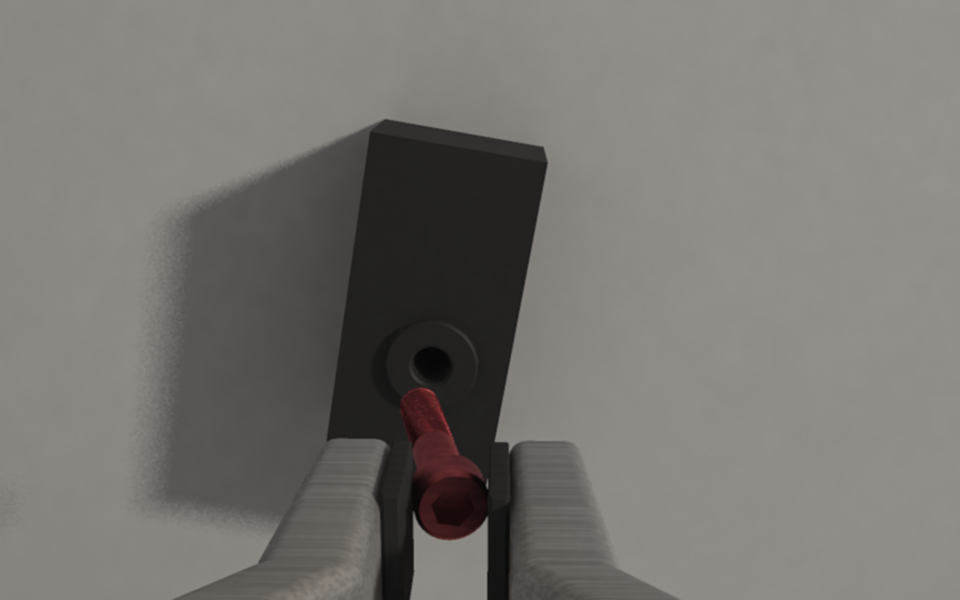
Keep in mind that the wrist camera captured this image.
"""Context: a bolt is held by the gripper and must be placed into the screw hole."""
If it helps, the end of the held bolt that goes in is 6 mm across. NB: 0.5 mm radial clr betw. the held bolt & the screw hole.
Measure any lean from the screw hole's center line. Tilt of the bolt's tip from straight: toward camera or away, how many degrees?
Away, 3°

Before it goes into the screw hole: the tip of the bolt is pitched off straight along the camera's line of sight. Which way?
Away from the lens

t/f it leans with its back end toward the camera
true

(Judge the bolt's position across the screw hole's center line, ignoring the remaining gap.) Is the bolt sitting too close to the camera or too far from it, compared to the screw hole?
Too close

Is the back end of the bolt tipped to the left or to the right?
right
